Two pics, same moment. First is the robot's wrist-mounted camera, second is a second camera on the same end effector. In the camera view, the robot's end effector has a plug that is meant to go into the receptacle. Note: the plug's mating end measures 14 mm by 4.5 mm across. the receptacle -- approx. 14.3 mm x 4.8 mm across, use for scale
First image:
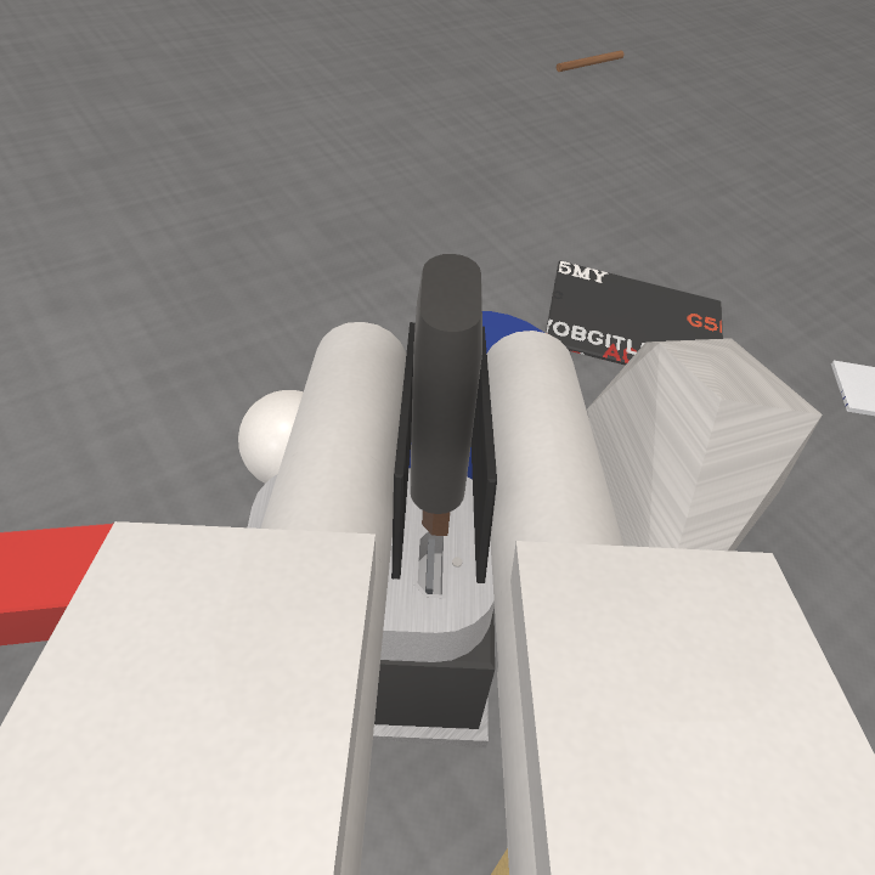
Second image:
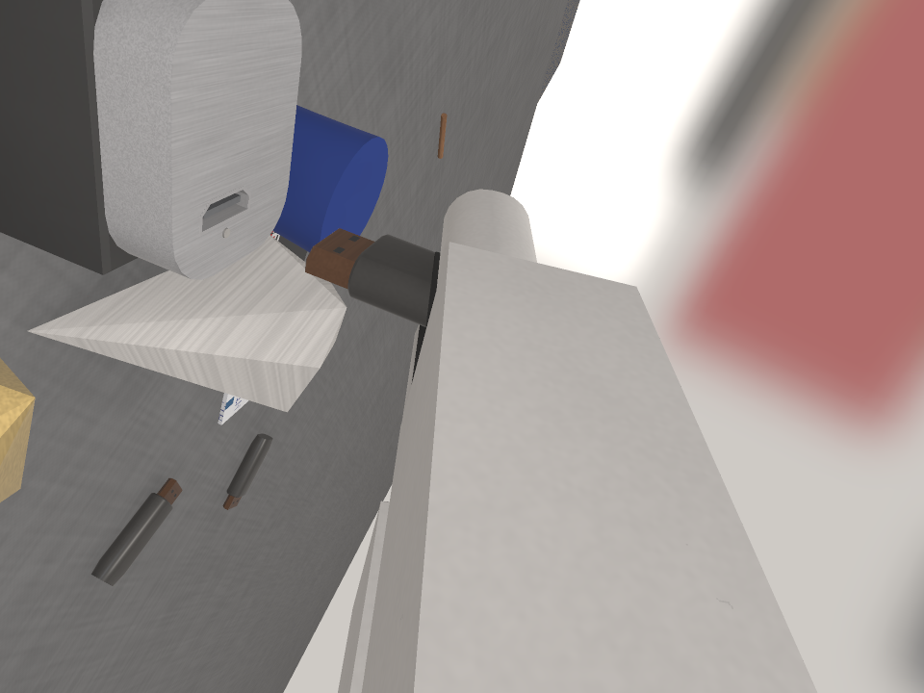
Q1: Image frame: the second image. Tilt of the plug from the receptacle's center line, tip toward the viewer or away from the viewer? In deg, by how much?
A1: Away, 0.1°
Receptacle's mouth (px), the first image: [430, 561]
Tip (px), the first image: [435, 502]
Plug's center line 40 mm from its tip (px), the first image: [448, 335]
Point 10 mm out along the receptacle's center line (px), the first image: [433, 534]
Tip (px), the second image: [324, 247]
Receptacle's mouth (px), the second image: [226, 208]
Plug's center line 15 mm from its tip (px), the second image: [398, 275]
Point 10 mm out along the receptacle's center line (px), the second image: [273, 226]
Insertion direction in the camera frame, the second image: [-0.92, -0.37, 0.12]
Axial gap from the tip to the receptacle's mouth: 20.8 mm
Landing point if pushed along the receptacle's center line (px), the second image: [226, 208]
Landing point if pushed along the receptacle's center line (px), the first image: [430, 561]
